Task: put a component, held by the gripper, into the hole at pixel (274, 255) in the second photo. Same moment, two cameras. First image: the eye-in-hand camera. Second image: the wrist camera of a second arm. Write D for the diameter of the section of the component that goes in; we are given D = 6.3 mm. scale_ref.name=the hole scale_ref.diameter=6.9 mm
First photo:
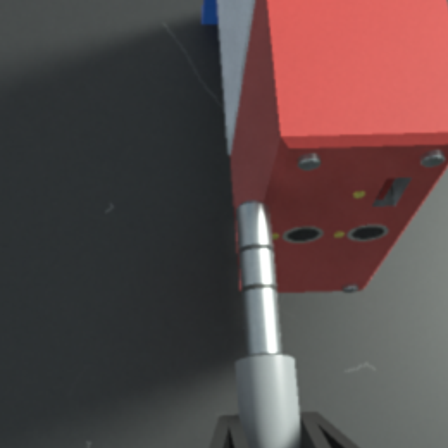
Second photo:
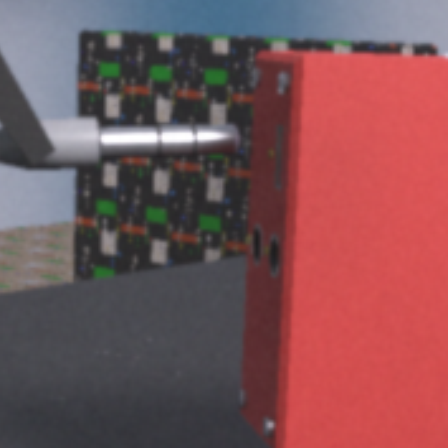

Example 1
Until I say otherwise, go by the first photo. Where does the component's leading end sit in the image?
(252,204)

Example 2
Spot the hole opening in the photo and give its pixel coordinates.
(367,232)

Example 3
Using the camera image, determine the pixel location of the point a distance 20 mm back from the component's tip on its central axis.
(260,306)

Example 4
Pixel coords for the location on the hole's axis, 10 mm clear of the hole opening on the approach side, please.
(373,276)

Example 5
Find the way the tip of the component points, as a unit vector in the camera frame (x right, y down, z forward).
[-0.04, -0.94, 0.33]

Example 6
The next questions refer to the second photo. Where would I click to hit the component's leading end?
(236,139)

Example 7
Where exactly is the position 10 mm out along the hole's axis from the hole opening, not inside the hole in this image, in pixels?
(224,255)

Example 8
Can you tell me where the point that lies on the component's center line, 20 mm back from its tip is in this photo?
(143,142)

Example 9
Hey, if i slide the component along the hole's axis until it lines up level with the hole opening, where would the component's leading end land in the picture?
(246,140)

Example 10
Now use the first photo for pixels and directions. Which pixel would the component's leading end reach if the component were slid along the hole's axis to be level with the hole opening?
(251,194)

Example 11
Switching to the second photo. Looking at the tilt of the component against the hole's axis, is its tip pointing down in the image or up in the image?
up

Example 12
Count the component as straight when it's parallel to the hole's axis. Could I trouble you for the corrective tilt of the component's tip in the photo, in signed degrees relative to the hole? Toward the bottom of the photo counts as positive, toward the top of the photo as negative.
+3°

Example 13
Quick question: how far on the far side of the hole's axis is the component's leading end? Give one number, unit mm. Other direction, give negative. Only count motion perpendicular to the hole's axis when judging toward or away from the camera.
24

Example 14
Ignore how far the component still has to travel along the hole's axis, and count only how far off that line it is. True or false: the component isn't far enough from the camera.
False
